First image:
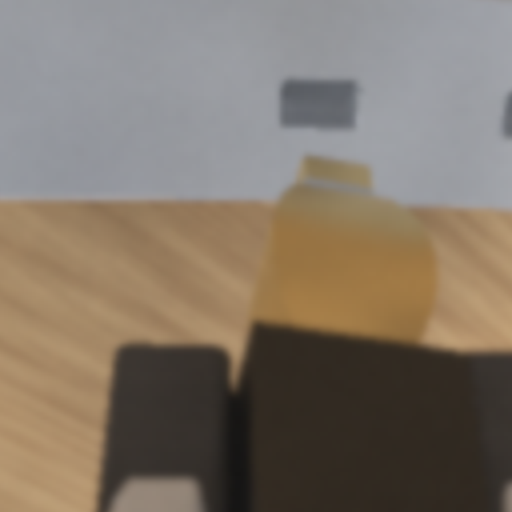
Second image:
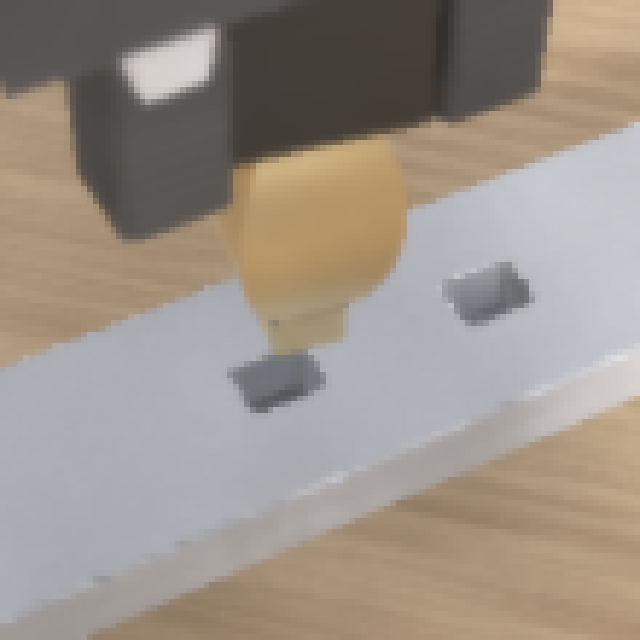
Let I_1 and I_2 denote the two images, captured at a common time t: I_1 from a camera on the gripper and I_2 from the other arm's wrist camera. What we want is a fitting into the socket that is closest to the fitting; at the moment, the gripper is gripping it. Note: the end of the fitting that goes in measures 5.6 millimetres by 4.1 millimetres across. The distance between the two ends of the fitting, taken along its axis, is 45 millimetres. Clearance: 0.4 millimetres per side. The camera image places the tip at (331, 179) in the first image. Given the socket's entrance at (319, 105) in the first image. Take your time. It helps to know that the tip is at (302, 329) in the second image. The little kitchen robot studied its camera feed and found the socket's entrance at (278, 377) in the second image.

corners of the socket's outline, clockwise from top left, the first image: (281, 79), (360, 82), (355, 131), (279, 129)
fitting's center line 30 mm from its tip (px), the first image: (352, 488)
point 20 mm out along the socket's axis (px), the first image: (328, 266)
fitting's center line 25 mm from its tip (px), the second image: (304, 57)
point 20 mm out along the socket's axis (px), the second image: (276, 185)
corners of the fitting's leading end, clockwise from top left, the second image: (256, 317), (329, 300), (348, 340), (273, 359)
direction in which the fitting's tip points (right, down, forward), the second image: [0.00, 0.60, 0.80]
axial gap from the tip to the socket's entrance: 7.2 mm
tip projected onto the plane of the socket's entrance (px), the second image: (301, 392)
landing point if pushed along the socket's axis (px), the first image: (328, 127)
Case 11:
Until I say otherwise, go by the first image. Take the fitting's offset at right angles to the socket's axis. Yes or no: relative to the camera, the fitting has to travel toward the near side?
Yes
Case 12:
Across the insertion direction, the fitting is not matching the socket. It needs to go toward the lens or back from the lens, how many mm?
Toward the lens, 2.3 mm.
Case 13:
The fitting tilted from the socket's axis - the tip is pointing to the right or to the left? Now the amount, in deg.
0°
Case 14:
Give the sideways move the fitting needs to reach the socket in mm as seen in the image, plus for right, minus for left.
-0.6 mm
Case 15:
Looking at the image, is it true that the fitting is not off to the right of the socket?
No
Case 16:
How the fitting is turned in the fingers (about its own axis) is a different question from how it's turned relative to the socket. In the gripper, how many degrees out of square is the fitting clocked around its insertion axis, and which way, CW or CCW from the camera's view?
10° CW
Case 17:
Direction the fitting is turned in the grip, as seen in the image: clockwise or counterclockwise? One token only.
clockwise
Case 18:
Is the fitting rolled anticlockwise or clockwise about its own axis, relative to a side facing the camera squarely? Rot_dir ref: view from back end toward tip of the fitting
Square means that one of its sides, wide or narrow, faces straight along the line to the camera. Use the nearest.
clockwise
